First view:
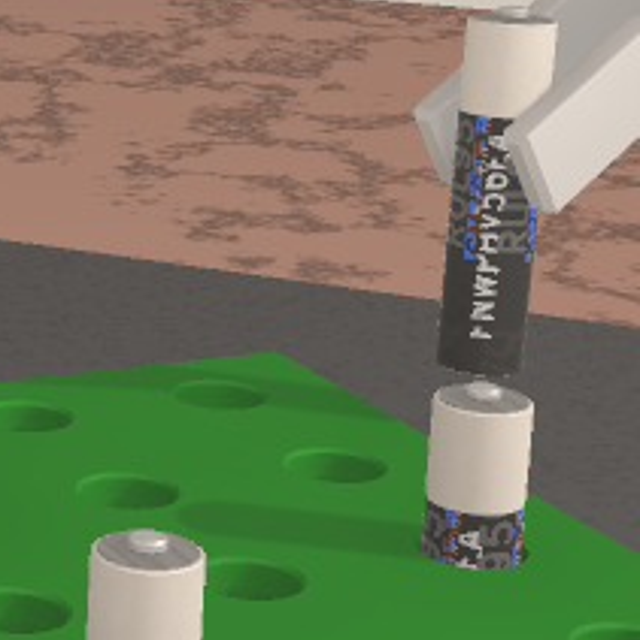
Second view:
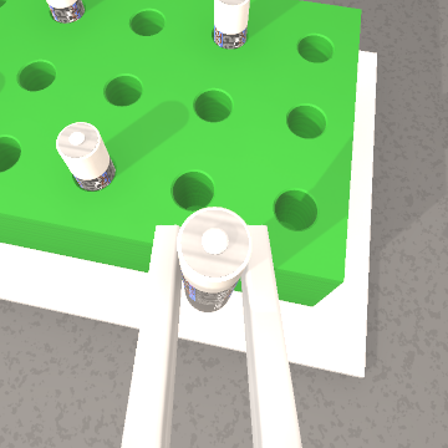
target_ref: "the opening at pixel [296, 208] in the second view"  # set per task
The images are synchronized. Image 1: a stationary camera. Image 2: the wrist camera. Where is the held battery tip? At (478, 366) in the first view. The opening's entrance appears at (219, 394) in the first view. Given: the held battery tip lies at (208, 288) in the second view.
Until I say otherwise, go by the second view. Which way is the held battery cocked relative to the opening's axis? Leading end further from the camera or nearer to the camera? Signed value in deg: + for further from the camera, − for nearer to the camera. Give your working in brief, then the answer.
If it were straight, the held battery would be seen about 11° from end-on
It's seen about 8° from end-on
Its tail end leans 11 - 8 = 3° nearer to the camera, so its leading end points further from the camera
=> 3
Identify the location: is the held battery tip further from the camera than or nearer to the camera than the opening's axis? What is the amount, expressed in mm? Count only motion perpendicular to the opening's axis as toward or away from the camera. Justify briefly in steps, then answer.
The second view: leading end at (208, 288), opening at (296, 208)
The first view: leading end at (478, 366), opening at (219, 394)
Let g be the gap along the axis, d the offset away from the second view's camera, and s the offset to the right in the second view
s ≈ -14.7 mm
In the second view it looks -24.7 mm out along the axis: 0.39 g + 0.91 d + 0.14 s = -24.7
In the first view it looks 5.7 mm out along the axis: 0.95 g - 0.12 d + 0.29 s = 5.7
Solving: g = 7.0 mm, d = -27.9 mm
=> 27.9 mm nearer
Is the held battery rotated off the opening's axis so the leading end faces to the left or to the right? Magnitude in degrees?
3 degrees left
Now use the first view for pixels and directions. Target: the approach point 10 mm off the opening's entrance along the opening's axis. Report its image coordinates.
(224, 320)
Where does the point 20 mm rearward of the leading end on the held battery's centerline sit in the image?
(493, 210)
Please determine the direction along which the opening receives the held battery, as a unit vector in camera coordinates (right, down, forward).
[0.00, 0.97, 0.26]
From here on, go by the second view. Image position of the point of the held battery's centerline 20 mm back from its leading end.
(210, 272)
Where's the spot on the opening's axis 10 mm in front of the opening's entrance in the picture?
(303, 194)
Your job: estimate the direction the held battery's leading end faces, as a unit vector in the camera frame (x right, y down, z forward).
[-0.03, 0.42, 0.91]
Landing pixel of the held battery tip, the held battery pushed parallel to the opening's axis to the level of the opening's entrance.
(208, 293)
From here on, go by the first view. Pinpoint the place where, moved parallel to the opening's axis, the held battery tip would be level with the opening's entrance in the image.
(473, 418)
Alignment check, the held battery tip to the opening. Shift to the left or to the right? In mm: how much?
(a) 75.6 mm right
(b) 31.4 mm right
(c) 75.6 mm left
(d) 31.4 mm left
d
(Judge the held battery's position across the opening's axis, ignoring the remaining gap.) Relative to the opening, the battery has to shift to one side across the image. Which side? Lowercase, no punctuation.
left
